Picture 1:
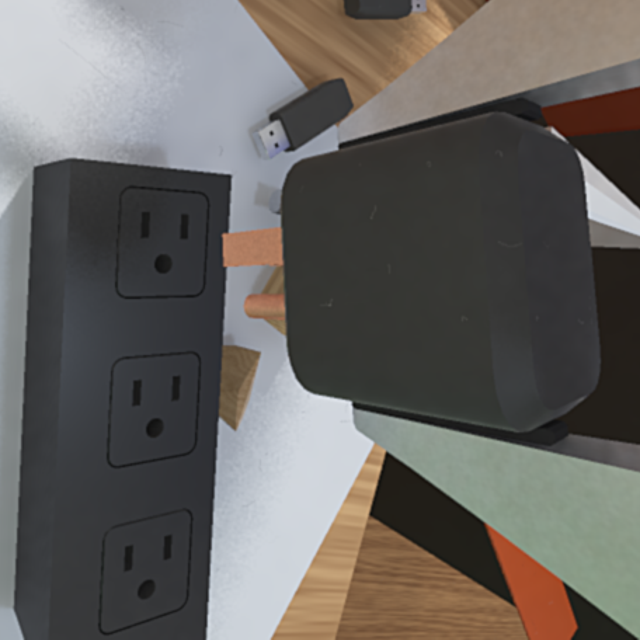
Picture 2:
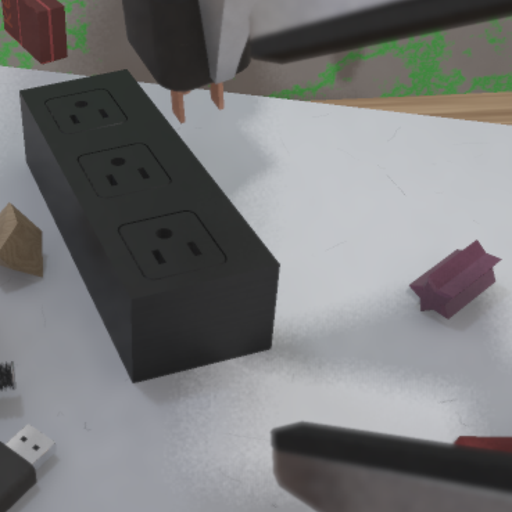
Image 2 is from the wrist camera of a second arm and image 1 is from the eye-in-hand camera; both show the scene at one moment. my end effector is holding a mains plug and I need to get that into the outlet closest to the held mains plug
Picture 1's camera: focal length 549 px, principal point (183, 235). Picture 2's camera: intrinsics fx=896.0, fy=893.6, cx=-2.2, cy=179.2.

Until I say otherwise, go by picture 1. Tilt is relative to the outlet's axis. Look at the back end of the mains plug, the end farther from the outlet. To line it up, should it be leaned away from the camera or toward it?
Toward it
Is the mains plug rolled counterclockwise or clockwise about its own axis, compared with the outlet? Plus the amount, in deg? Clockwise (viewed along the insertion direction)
1° counterclockwise
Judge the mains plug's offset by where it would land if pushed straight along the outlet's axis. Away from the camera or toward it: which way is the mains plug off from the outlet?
toward
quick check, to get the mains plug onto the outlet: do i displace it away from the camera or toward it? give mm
away from the camera, 7.2 mm
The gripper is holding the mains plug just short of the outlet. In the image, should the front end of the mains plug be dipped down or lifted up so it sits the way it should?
up
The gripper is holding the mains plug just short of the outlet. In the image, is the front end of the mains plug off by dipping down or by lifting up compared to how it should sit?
down
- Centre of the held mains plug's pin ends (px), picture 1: (249, 276)
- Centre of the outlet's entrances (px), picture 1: (164, 243)
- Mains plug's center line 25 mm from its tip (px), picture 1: (357, 273)
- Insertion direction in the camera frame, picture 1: [-0.49, -0.05, 0.87]
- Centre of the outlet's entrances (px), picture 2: (170, 243)
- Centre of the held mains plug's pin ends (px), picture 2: (191, 101)
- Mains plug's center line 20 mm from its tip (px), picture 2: (187, 50)
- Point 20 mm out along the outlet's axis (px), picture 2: (171, 196)
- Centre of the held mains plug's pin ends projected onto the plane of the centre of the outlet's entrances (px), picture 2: (187, 232)
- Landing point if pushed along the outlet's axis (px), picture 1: (139, 255)
